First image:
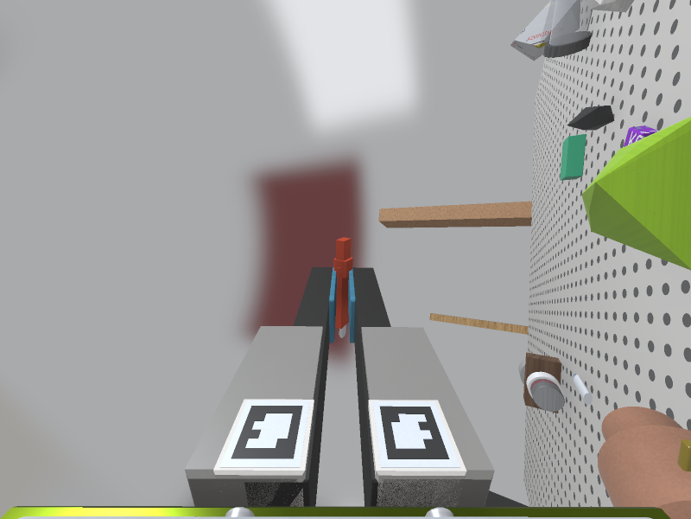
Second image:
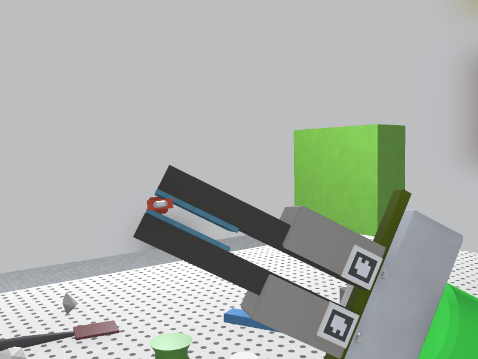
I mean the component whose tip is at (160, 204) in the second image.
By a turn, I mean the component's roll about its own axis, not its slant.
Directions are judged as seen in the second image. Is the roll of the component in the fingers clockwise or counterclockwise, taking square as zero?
Counterclockwise
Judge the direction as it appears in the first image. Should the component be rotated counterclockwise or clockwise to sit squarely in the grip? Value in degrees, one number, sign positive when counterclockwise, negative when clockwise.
31.7
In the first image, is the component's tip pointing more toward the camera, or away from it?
Away
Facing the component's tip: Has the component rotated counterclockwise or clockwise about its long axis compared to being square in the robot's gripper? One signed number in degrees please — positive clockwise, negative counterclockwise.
-31.7
